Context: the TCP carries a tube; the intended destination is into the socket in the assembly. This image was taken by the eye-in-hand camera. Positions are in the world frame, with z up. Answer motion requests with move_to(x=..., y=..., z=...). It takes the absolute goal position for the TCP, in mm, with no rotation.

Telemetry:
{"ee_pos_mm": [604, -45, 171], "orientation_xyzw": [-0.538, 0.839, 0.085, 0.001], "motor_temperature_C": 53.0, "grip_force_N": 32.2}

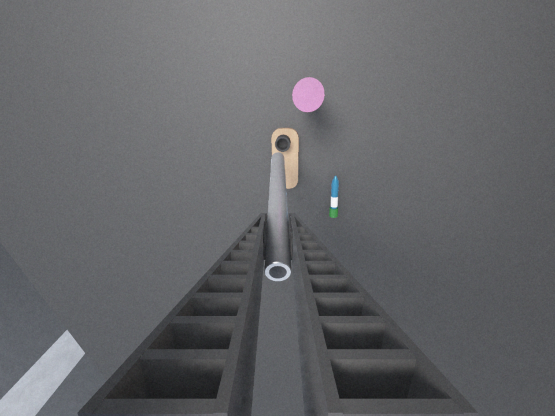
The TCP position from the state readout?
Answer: [604, -45, 171]
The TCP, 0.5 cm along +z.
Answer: move_to(x=604, y=-45, z=176)
